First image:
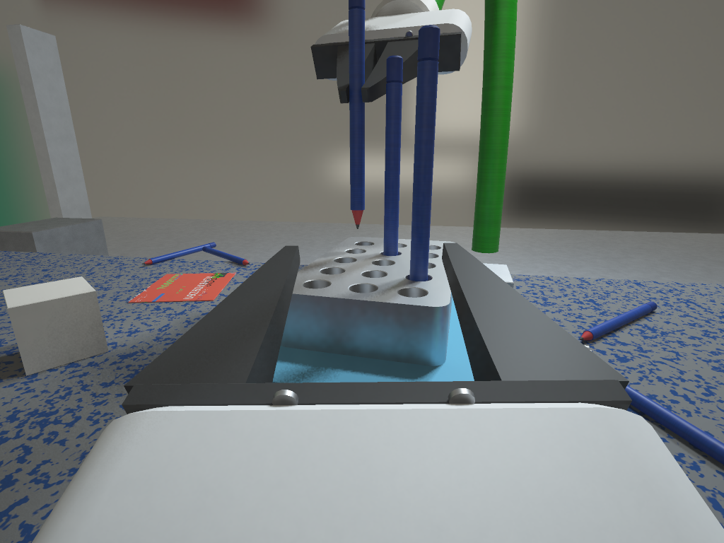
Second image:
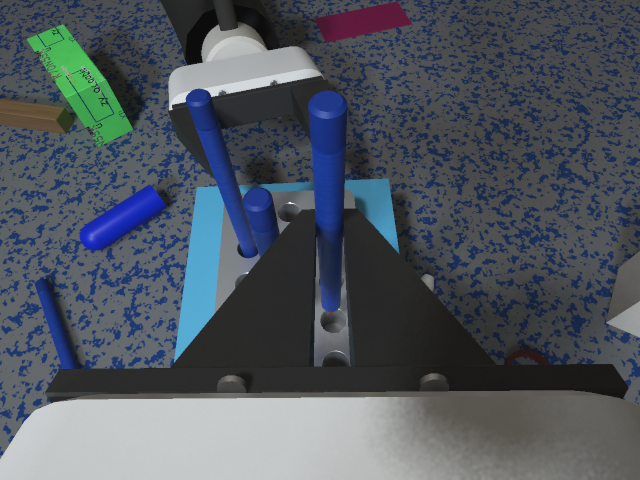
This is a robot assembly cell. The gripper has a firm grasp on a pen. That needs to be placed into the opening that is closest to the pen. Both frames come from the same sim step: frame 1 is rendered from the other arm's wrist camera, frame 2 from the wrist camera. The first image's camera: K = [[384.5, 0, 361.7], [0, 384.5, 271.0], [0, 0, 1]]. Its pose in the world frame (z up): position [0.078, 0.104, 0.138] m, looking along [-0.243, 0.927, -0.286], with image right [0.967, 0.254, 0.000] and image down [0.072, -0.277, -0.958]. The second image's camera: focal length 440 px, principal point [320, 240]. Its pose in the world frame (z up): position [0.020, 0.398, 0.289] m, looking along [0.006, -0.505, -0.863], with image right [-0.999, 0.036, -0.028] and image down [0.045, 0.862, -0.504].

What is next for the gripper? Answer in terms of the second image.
It's lined up and straight, so guide it straight in.
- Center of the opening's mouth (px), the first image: [355, 251]
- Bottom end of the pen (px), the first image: [357, 229]
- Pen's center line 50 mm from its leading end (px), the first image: [357, 140]
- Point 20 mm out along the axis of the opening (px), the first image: [355, 218]
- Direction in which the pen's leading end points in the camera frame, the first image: [0.00, 0.96, 0.29]
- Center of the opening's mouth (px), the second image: [333, 320]
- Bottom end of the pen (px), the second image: [331, 312]
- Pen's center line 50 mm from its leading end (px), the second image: [330, 262]
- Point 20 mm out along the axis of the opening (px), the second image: [333, 305]
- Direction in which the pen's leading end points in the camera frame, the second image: [0.03, 0.50, 0.86]
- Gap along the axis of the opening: 13.4 mm
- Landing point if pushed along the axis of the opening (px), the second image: [331, 322]
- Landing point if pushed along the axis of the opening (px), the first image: [357, 250]
